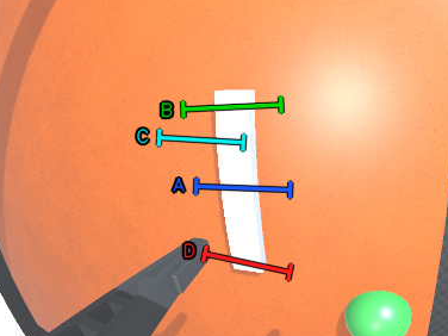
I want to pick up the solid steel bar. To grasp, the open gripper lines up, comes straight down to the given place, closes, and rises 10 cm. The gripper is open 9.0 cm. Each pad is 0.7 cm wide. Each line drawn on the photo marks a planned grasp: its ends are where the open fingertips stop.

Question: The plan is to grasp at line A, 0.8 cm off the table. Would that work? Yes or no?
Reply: Yes
